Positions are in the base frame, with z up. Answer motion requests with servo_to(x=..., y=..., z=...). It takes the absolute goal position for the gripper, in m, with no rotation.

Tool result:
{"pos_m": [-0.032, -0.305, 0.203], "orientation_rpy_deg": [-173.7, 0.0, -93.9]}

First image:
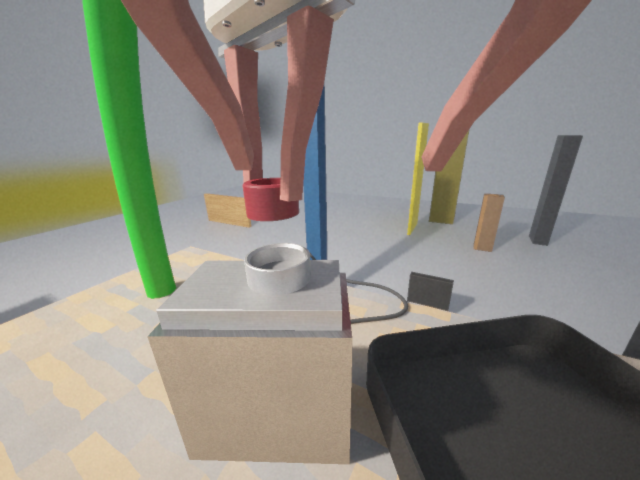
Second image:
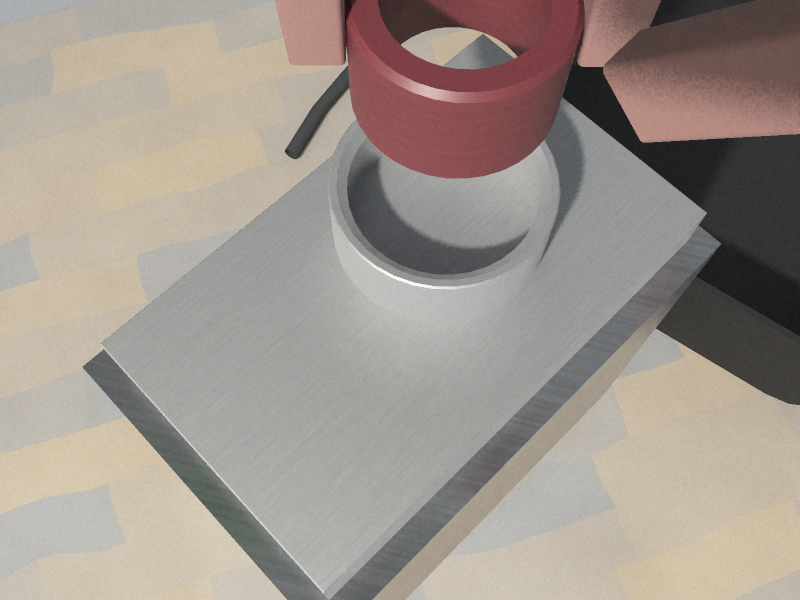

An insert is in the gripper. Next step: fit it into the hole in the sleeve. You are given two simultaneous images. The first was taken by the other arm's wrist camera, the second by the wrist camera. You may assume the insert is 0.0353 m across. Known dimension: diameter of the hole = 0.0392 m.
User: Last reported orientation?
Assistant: [-173.7, 0.0, -93.9]
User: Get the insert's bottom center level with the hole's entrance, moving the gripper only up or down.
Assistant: servo_to(x=-0.032, y=-0.305, z=0.172)
